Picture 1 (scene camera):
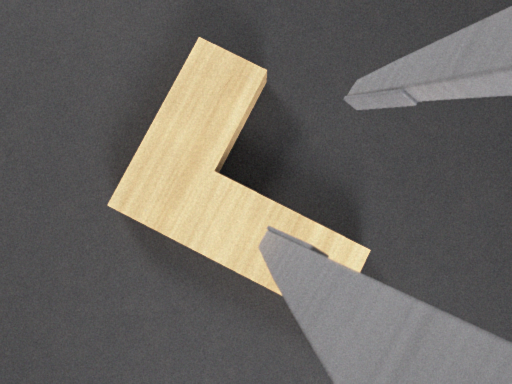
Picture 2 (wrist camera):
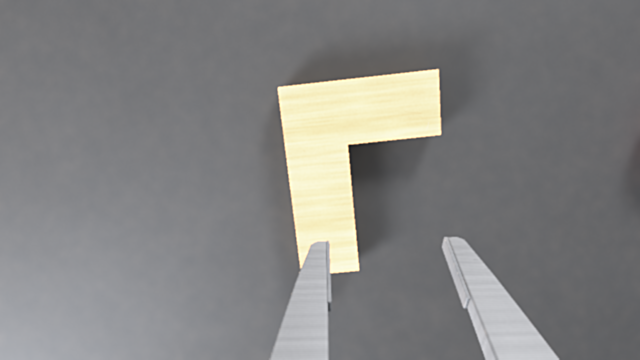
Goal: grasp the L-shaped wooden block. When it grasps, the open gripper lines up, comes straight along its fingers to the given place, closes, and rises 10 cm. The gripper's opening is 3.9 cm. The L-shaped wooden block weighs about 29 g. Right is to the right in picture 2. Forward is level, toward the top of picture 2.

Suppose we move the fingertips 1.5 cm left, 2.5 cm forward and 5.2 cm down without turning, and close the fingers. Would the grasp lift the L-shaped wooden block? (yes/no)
no
